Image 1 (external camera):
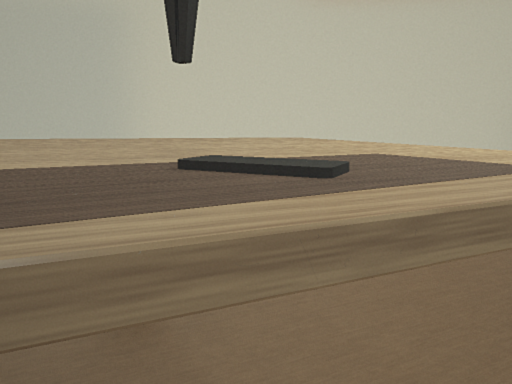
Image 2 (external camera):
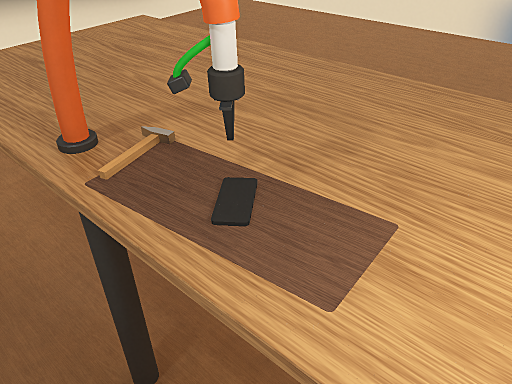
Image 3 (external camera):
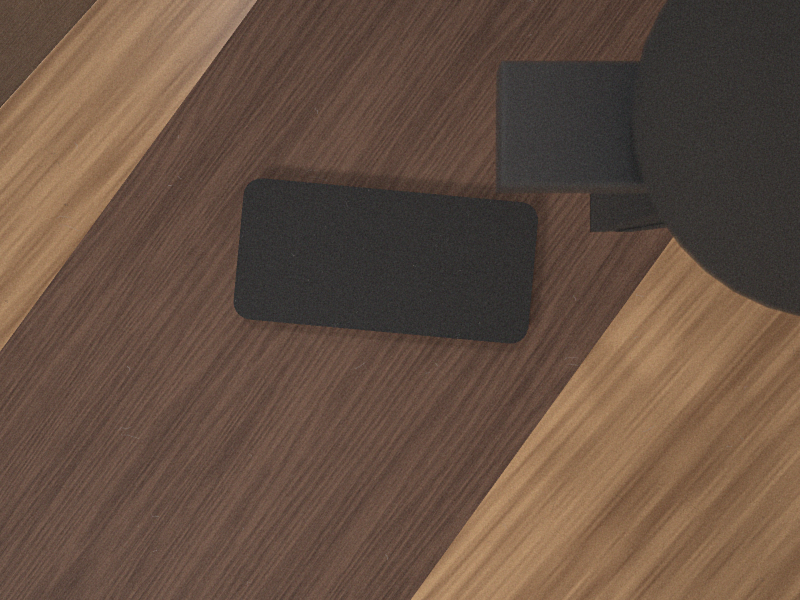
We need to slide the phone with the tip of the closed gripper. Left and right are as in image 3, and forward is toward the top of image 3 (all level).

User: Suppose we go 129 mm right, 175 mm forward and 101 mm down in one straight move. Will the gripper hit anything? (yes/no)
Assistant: yes
